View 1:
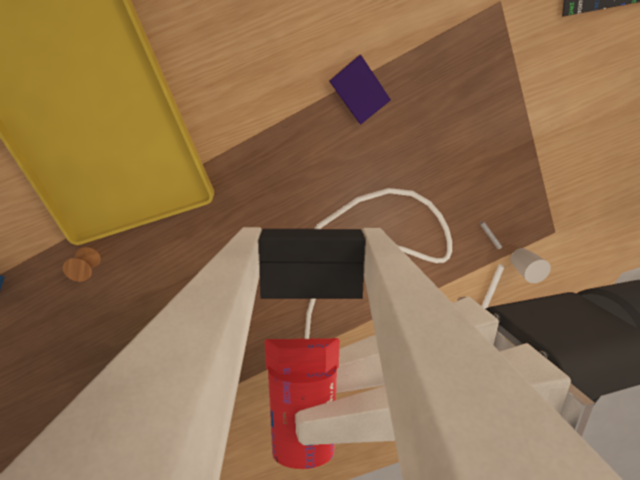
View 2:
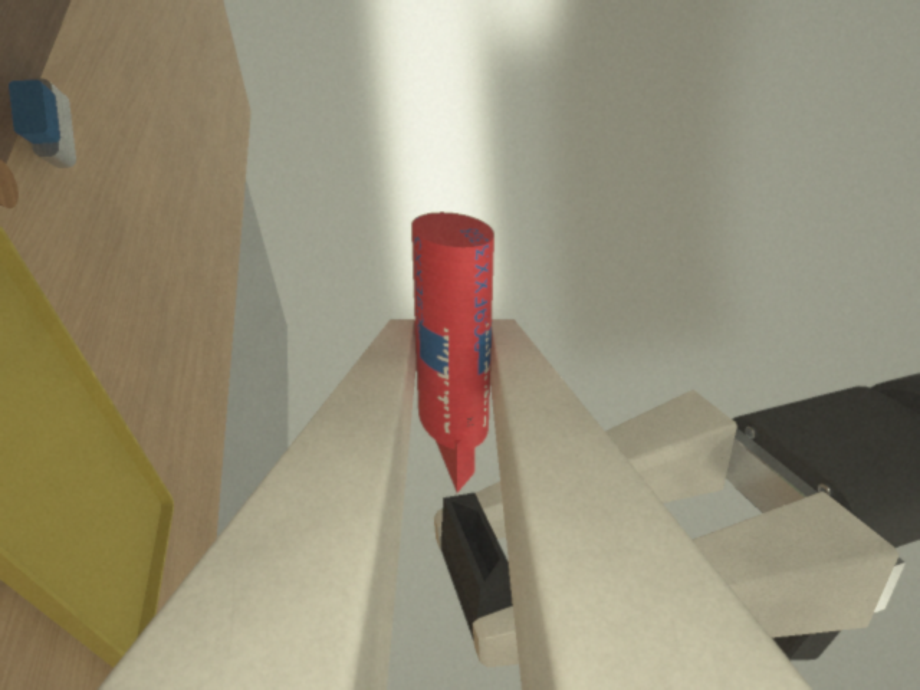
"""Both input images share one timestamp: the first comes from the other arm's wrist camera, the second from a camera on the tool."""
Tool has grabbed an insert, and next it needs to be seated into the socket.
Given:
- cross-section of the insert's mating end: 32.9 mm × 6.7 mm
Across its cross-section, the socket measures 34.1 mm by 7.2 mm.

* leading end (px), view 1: (302, 343)
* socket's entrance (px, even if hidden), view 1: (311, 291)
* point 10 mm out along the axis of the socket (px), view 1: (311, 314)
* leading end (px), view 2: (452, 455)
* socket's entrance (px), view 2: (477, 535)
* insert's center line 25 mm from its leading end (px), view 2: (452, 380)
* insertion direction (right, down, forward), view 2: [-0.05, 0.89, 0.44]
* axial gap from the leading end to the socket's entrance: 28.9 mm
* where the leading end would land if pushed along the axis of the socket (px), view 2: (448, 531)
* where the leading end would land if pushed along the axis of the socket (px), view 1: (301, 282)

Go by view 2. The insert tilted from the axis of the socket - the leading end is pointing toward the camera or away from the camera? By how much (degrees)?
1° away

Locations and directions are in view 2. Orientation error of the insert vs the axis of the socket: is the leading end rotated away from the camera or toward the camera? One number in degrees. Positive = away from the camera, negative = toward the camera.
1

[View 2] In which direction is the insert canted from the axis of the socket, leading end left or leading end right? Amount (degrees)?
3° right

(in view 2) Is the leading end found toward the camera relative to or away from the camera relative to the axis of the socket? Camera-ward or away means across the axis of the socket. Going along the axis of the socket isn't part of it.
away

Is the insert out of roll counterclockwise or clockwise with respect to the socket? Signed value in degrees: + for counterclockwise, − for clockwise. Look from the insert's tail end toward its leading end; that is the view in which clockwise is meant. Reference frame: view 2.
-1

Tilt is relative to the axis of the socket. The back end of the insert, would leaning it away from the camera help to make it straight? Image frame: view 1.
No

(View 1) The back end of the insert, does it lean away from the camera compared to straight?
Yes
